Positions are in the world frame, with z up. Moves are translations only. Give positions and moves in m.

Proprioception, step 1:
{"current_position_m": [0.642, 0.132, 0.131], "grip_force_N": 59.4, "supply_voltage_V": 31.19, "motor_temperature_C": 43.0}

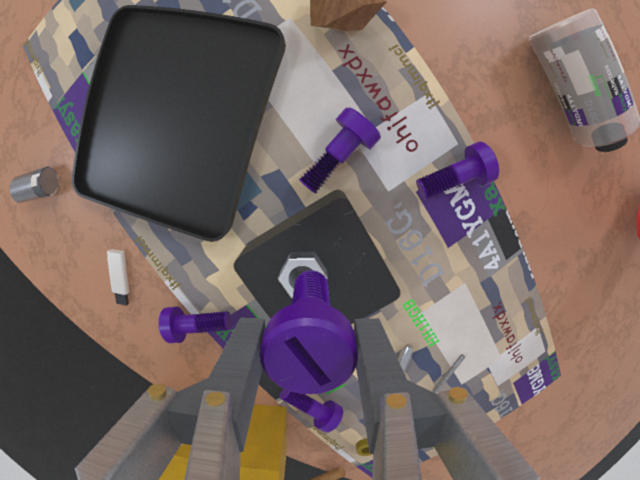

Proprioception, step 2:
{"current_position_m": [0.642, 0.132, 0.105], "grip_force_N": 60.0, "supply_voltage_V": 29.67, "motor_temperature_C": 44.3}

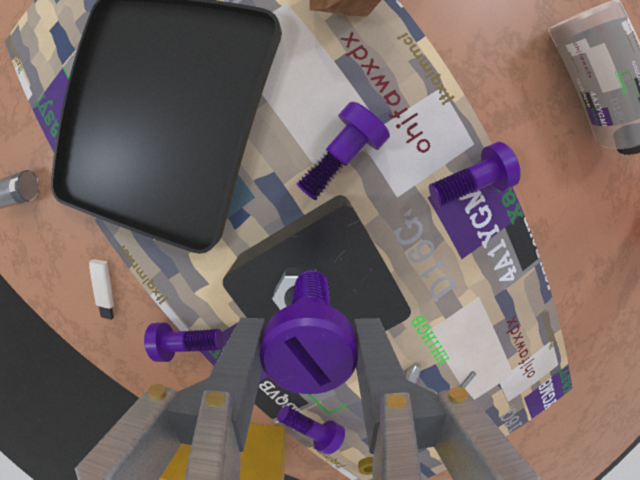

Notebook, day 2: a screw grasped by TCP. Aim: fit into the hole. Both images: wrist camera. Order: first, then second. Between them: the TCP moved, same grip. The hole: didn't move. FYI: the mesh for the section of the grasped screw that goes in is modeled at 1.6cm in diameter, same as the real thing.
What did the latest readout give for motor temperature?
44.3 C
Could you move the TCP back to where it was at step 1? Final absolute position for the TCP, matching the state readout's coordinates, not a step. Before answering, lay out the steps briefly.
Now at [0.642, 0.132, 0.105]
Move by [0.000, 0.000, 0.026]
x: 0.642 + 0.000 = 0.642
y: 0.132 + 0.000 = 0.132
z: 0.105 + 0.026 = 0.131
So: [0.642, 0.132, 0.131]
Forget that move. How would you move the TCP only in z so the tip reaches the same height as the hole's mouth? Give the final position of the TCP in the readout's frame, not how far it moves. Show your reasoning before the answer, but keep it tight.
Now at [0.642, 0.132, 0.105]
Move by [0.000, 0.000, -0.014]
x: 0.642 + 0.000 = 0.642
y: 0.132 + 0.000 = 0.132
z: 0.105 - 0.014 = 0.091
So: [0.642, 0.132, 0.091]
